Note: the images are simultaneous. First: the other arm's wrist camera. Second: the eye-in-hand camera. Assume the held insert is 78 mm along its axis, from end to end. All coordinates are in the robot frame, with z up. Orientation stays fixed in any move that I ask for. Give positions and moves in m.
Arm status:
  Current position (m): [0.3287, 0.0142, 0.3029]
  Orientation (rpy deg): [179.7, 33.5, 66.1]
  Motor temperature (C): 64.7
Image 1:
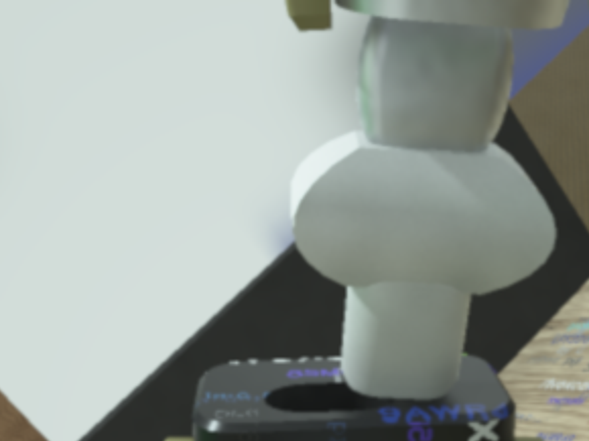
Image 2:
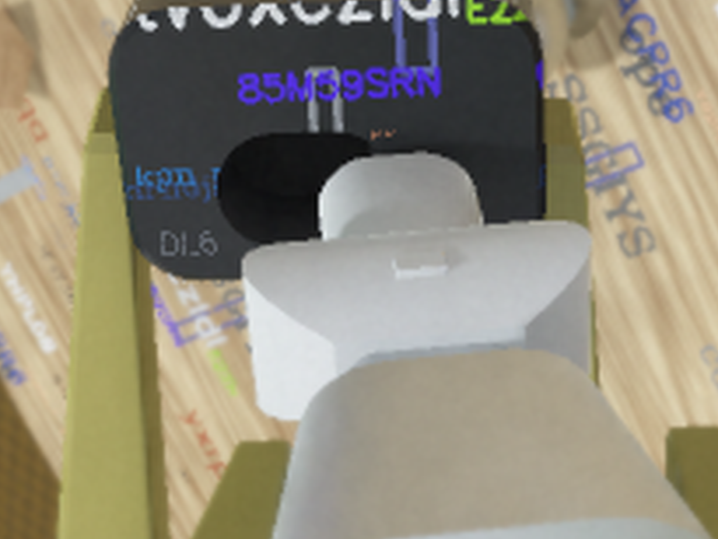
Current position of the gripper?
[0.3287, 0.0142, 0.3029]
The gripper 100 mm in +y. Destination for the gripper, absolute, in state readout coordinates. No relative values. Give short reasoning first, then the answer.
Now at [0.3287, 0.0142, 0.3029]
Move by [0.0000, 0.1000, 0.0000]
x: 0.3287 + 0.0000 = 0.3287
y: 0.0142 + 0.1000 = 0.1142
z: 0.3029 + 0.0000 = 0.3029
Answer: [0.3287, 0.1142, 0.3029]
